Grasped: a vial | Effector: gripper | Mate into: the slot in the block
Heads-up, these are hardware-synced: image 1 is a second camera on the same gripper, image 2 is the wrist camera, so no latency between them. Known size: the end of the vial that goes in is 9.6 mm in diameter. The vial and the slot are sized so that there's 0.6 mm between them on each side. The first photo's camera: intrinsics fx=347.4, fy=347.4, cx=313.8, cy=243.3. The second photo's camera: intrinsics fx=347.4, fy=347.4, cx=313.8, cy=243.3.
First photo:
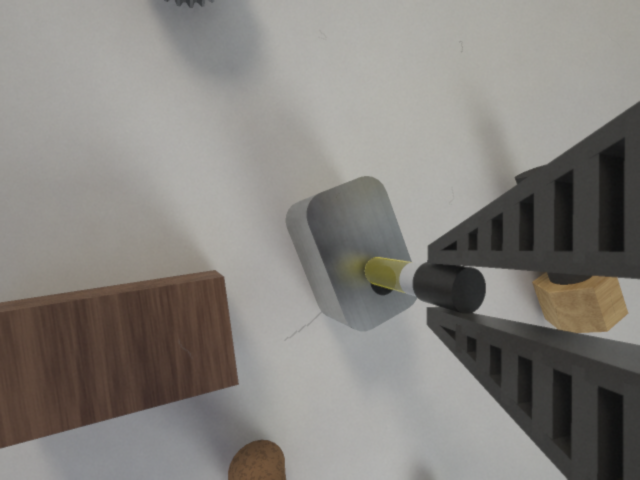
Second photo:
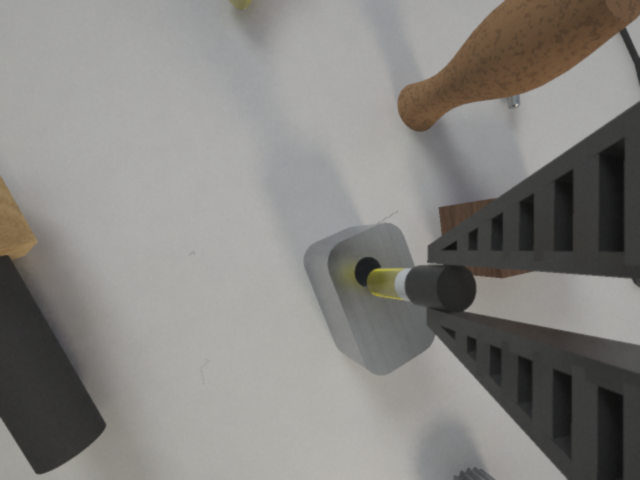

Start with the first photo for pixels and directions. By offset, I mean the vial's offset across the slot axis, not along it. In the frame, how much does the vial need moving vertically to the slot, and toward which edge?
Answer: 3.1 mm, toward the bottom edge
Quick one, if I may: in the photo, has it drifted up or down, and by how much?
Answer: Up, 3.1 mm
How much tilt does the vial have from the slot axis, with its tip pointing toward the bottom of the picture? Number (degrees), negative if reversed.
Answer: -3
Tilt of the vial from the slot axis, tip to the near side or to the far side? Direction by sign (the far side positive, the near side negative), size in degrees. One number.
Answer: -4
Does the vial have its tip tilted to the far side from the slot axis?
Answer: no
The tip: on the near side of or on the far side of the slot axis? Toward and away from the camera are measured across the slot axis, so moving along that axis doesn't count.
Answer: near side
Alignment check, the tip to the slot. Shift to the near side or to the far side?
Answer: far side
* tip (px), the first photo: (375, 270)
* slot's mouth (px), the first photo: (383, 280)
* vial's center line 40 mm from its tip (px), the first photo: (467, 290)
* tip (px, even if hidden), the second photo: (378, 282)
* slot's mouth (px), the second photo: (368, 272)
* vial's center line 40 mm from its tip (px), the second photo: (455, 287)
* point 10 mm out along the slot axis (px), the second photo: (383, 274)
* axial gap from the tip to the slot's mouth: 0.5 mm
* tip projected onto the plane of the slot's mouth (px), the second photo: (377, 282)
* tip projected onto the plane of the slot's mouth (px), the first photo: (374, 270)
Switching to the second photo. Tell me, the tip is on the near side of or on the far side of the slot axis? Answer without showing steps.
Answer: far side
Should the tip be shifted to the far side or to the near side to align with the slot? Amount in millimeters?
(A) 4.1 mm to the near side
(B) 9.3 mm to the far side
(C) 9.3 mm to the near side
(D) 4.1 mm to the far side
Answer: A
